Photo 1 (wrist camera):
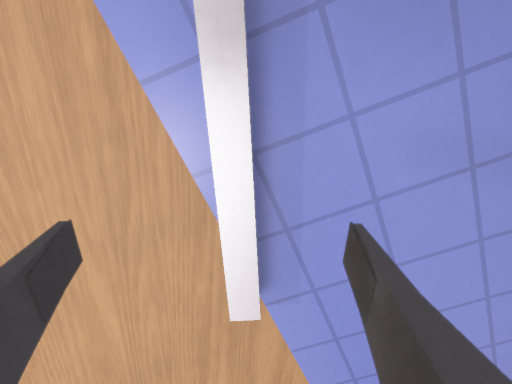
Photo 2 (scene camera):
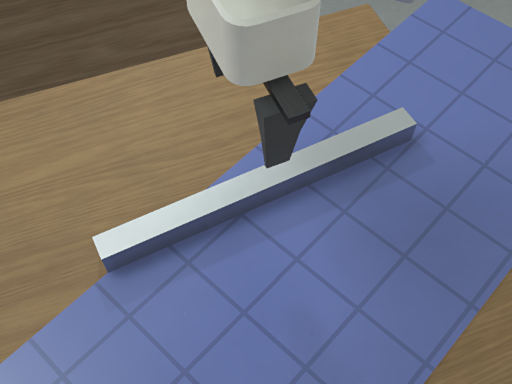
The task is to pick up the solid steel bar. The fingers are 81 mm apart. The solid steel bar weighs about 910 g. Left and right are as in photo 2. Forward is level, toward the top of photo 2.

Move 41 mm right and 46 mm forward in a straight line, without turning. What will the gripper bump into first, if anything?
Nothing
